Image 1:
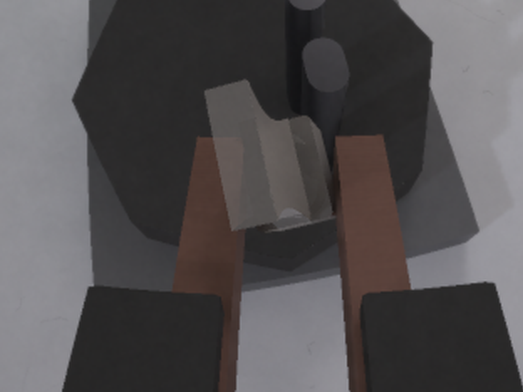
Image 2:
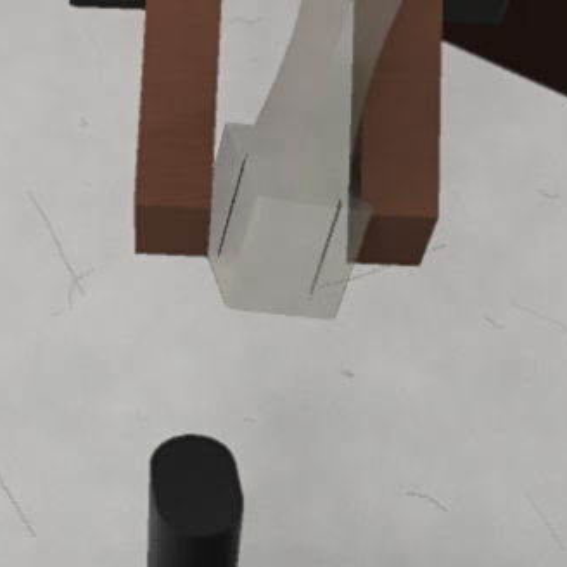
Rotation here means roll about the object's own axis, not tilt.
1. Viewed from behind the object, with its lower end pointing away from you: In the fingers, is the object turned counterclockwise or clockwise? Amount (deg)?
12.4 degrees counterclockwise
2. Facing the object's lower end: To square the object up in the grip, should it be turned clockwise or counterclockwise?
Counterclockwise
